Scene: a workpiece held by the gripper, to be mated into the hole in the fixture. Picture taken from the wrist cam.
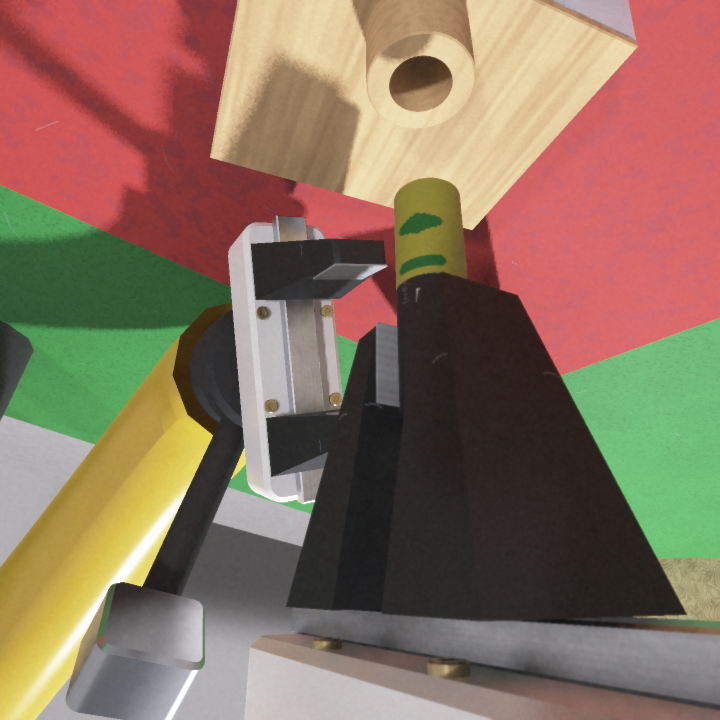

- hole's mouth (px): (420, 85)
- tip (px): (426, 199)
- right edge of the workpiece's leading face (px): (459, 196)
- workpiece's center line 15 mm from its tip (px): (430, 257)
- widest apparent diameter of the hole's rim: 64 px
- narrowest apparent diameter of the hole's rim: 55 px
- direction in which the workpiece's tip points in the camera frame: [0.00, -0.91, 0.41]
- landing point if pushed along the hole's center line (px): (420, 102)
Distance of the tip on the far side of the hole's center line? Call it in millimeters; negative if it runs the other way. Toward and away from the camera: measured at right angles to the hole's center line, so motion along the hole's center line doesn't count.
+5
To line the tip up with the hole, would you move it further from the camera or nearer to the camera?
nearer
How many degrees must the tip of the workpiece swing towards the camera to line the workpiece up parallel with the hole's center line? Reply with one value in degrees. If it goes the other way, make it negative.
-1.8
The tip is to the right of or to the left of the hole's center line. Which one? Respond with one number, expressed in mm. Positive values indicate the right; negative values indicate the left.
0
